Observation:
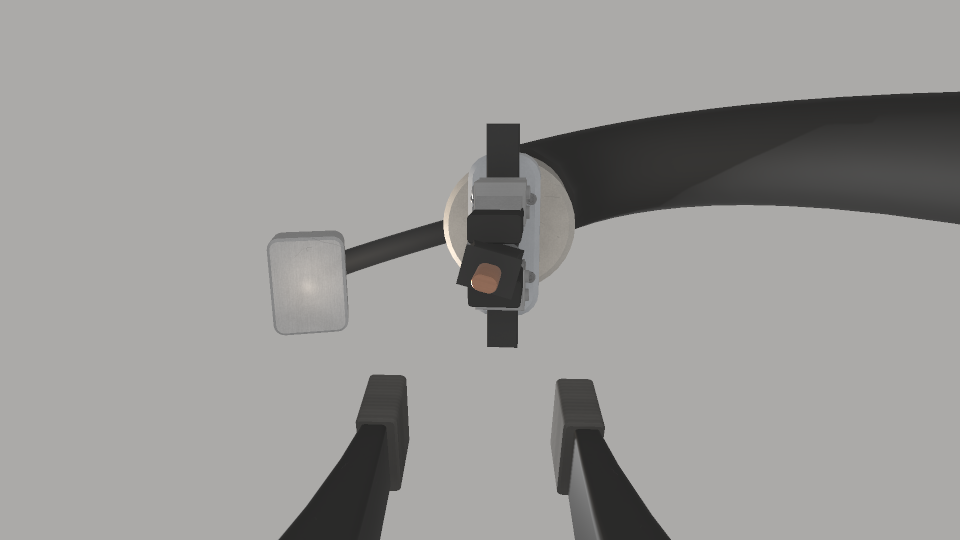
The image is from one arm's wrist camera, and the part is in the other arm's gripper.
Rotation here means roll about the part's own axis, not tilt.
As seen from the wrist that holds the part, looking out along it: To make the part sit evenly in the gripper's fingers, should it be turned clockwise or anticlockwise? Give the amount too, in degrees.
15 degrees clockwise

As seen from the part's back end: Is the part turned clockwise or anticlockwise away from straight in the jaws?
anticlockwise

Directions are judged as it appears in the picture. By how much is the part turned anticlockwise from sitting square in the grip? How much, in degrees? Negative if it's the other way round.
-15
